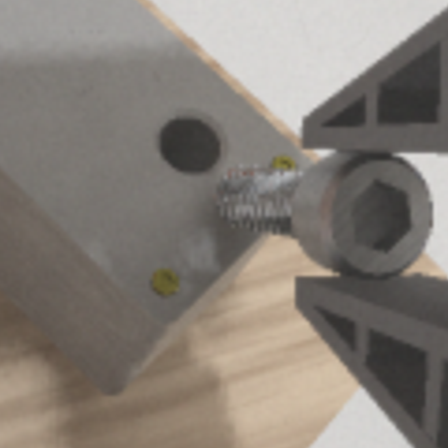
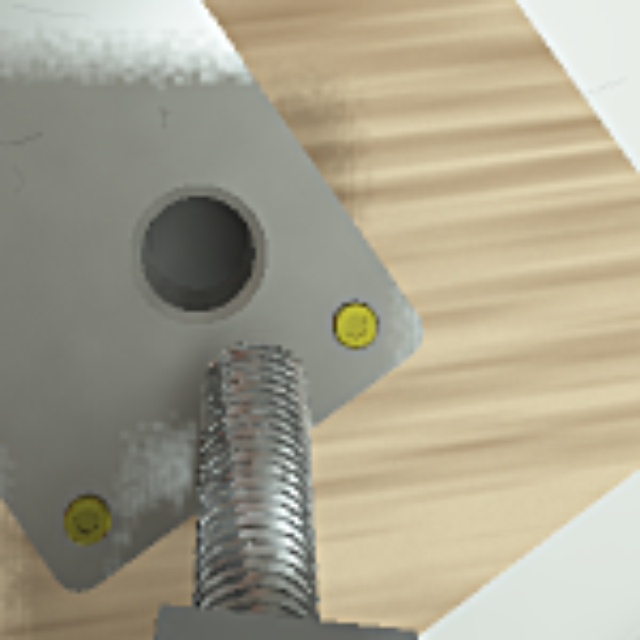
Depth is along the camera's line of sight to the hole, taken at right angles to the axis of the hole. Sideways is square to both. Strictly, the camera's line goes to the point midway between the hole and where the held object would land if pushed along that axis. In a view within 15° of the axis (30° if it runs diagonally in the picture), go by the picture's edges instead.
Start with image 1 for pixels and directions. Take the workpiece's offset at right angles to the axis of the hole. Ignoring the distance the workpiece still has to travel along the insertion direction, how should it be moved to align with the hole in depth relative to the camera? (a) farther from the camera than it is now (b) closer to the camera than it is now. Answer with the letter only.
a

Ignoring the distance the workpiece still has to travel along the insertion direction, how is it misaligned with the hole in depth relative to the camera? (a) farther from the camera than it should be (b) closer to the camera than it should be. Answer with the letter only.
b

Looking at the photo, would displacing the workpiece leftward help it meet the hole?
Yes

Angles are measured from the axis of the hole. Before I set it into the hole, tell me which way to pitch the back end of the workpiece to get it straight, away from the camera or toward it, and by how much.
Away from the camera by 23°

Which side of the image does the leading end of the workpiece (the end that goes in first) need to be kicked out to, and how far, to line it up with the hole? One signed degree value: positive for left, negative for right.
-17°

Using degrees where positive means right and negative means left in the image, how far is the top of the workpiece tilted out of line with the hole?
17°
